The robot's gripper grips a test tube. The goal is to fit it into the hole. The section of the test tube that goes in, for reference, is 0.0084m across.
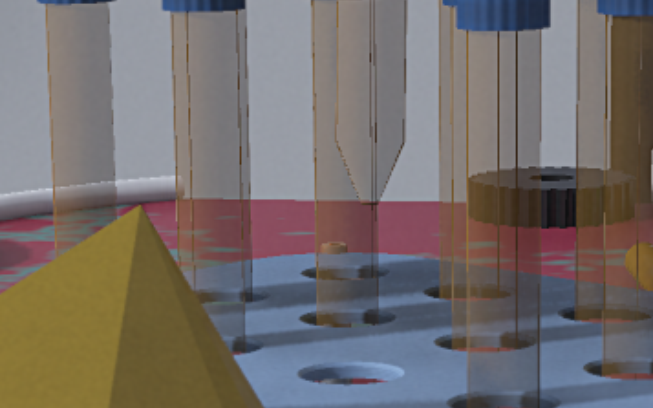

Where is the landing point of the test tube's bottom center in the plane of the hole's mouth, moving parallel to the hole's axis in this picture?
(371, 366)

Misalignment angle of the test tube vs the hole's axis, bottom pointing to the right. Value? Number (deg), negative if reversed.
-1

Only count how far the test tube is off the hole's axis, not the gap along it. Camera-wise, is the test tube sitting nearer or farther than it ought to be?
farther

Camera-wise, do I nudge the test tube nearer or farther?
nearer

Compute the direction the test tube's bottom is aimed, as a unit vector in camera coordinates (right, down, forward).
[-0.01, 0.97, 0.23]

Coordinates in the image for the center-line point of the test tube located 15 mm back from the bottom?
(371, 80)

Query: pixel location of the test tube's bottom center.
(369, 203)

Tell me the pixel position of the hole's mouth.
(350, 372)

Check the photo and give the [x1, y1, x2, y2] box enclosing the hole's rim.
[301, 362, 400, 383]

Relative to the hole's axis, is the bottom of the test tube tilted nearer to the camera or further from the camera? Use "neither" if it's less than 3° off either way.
neither

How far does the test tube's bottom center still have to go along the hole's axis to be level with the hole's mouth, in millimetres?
20.3 mm

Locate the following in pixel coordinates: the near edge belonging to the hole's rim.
(350, 383)

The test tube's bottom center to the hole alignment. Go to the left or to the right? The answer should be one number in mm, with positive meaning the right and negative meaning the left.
-2.6
